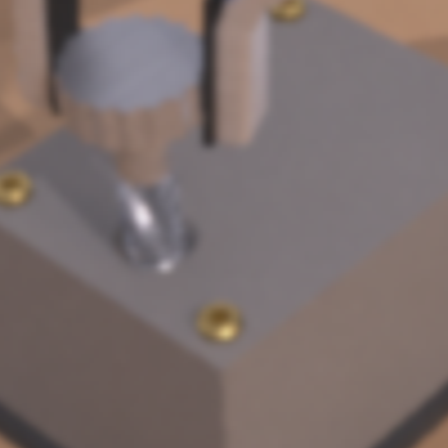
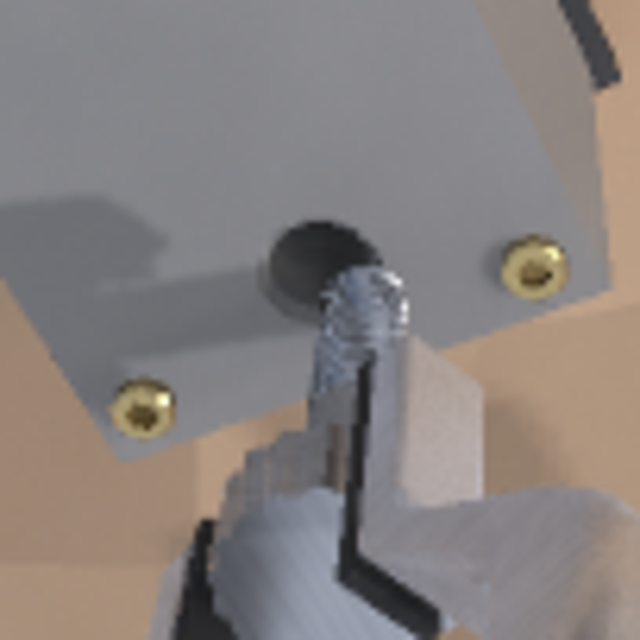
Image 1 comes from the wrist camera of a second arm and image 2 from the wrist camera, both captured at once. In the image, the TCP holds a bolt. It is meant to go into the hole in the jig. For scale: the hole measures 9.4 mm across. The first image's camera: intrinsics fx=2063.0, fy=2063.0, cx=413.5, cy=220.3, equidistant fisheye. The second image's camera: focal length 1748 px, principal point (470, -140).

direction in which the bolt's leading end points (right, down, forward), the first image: [0.02, 0.73, 0.68]
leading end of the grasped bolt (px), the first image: (156, 250)

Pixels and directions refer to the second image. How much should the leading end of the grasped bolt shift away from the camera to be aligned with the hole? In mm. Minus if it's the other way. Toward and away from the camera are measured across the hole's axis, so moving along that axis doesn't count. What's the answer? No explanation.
-1
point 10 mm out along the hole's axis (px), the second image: (308, 343)
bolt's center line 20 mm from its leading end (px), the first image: (140, 135)
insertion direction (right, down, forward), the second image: [0.01, -0.39, 0.92]
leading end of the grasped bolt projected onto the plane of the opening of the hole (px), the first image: (157, 260)
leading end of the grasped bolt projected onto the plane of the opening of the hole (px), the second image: (367, 286)
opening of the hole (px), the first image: (155, 237)
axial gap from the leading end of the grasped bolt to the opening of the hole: 2 mm
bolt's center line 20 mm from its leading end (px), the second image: (349, 465)

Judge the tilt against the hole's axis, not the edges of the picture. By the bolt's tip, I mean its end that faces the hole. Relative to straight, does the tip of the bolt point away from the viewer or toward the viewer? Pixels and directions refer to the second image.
toward
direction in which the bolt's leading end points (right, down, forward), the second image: [0.01, -0.43, 0.90]
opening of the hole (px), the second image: (319, 272)
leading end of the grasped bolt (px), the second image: (366, 299)
